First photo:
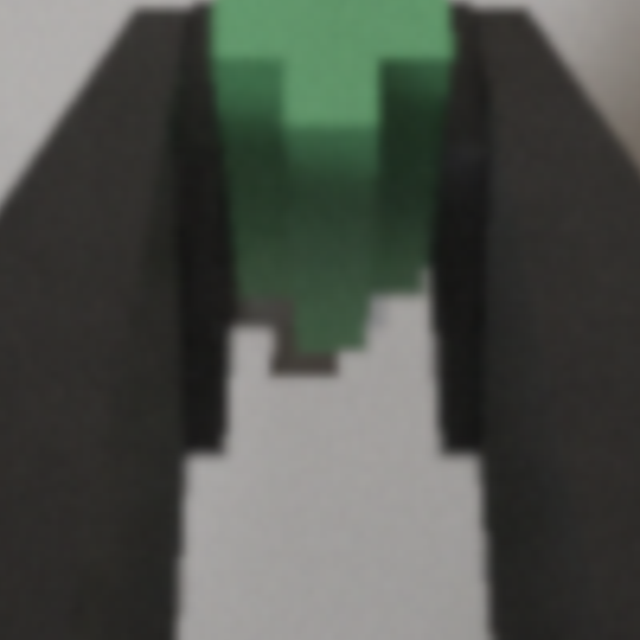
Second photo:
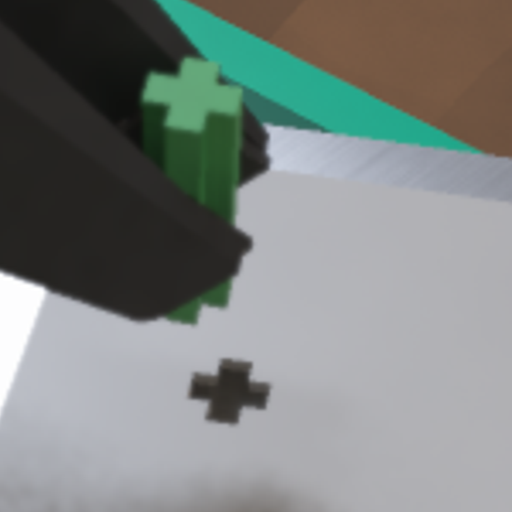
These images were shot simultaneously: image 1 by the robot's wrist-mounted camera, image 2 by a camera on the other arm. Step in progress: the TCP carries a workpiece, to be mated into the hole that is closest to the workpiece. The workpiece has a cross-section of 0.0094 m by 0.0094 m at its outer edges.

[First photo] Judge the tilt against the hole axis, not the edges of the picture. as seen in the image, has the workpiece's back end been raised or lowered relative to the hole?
it's been raised.

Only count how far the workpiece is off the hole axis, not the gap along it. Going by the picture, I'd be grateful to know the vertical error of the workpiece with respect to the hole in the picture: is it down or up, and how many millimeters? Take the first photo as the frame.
Down, 3.6 mm

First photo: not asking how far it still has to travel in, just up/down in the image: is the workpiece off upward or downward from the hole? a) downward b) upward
a

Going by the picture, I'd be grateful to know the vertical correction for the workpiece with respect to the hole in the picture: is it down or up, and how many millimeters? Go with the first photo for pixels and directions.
Up, 3.6 mm

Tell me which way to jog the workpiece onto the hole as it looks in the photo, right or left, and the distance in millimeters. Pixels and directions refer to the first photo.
Left, 3.3 millimeters

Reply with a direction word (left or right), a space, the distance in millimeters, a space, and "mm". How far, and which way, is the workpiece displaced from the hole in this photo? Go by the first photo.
right 3.3 mm

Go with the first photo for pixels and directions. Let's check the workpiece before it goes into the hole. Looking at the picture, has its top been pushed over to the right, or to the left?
Right

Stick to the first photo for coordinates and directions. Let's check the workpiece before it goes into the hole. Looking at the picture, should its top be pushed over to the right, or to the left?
Left

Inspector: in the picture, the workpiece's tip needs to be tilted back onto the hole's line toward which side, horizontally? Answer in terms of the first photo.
Right
